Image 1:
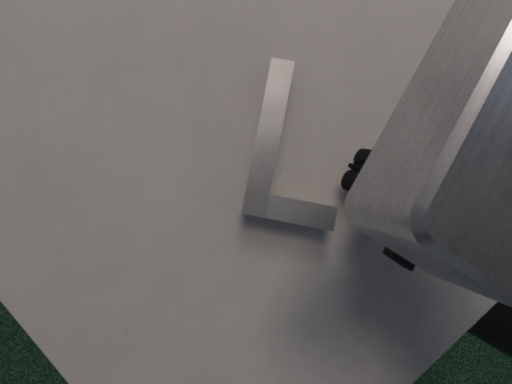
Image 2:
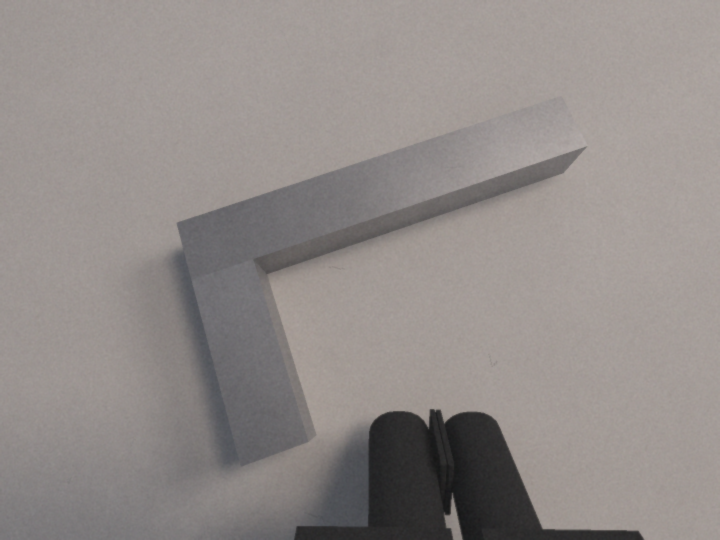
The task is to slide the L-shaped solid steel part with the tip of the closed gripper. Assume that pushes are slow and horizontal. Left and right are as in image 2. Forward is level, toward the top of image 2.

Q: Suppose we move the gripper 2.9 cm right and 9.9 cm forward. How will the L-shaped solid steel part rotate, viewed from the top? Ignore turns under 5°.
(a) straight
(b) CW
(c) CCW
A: c
